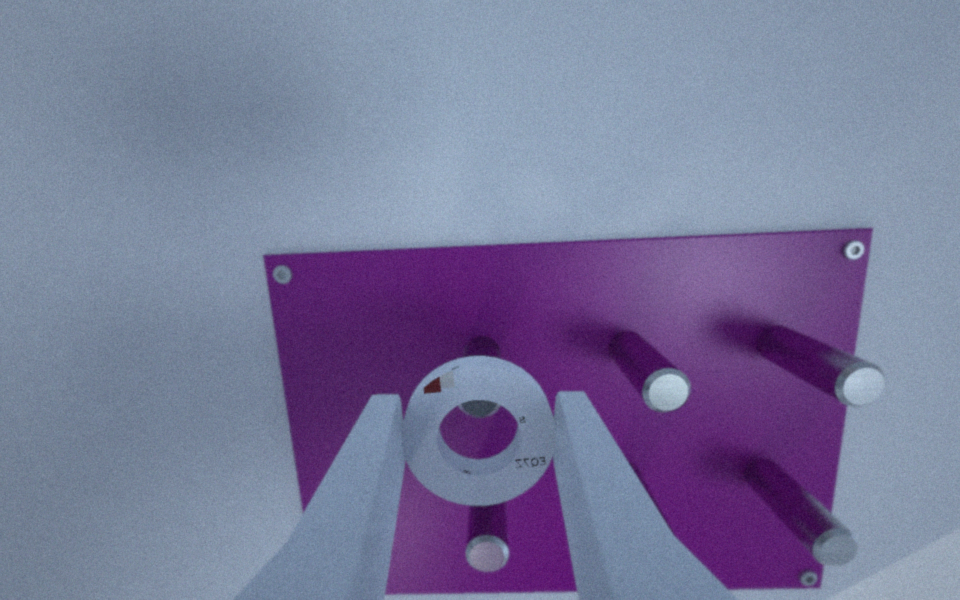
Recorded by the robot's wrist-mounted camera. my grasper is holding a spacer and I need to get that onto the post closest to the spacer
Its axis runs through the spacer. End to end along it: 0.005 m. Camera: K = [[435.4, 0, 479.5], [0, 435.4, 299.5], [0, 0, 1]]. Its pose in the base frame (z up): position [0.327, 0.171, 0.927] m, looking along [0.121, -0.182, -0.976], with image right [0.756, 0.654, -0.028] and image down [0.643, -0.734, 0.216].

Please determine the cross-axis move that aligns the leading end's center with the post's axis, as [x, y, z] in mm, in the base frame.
[-0.7, 0.5, 0.0]

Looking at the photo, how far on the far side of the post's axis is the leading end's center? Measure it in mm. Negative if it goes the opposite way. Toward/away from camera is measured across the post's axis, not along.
+0.9

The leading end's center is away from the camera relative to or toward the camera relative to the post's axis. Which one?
Away
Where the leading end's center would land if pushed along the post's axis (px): (479,402)
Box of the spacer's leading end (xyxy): [405, 355, 550, 487]

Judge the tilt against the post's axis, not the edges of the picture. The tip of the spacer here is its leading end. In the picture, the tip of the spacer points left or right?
left

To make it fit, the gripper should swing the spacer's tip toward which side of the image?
Right
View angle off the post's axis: 25 deg

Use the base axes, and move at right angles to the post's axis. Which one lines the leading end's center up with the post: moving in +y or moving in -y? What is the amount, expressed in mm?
0.5 mm +y
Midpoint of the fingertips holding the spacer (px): (478,420)
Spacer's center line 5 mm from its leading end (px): (479,437)
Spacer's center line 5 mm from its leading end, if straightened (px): (477,437)
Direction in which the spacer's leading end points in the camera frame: [-0.02, -0.22, 0.97]

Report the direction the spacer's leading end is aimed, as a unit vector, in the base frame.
[-0.04, -0.03, -1.00]
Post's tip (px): (479,398)
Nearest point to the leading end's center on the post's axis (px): (477,420)
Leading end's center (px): (478,424)

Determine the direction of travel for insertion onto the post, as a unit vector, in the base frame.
[0.00, 0.00, -1.00]

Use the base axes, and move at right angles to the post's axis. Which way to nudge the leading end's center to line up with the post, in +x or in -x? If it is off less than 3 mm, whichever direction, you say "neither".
neither
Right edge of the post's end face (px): (498,399)
